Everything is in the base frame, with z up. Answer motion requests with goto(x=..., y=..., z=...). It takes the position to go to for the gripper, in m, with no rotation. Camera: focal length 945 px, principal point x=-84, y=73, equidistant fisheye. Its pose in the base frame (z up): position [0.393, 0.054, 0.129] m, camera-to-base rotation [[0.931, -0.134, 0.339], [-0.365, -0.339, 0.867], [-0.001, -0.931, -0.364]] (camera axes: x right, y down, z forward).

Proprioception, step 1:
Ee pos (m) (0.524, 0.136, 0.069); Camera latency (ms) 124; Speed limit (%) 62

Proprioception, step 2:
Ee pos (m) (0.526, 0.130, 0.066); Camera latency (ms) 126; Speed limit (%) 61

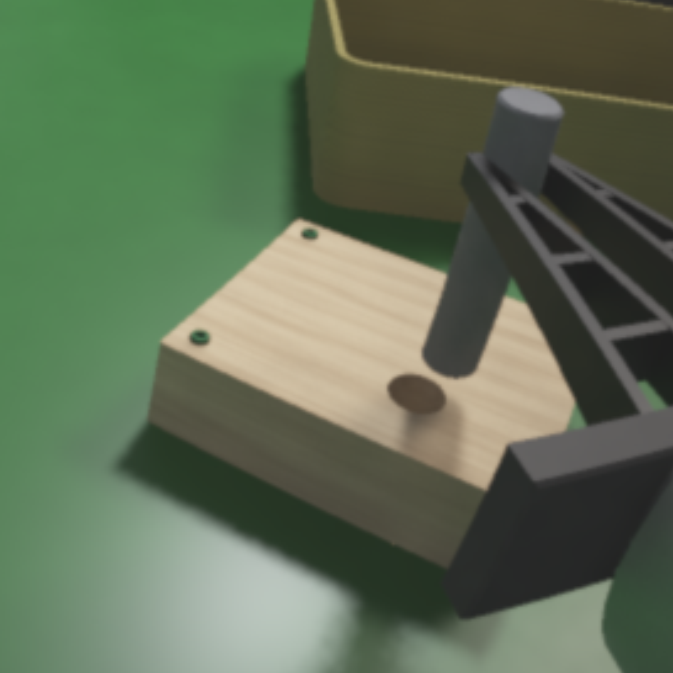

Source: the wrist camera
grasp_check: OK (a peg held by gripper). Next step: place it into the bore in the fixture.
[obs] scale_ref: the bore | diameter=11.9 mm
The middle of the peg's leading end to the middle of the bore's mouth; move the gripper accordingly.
goto(x=0.521, y=0.132, z=0.059)

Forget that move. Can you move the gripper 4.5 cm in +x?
goto(x=0.571, y=0.130, z=0.066)

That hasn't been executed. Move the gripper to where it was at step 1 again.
goto(x=0.524, y=0.136, z=0.069)
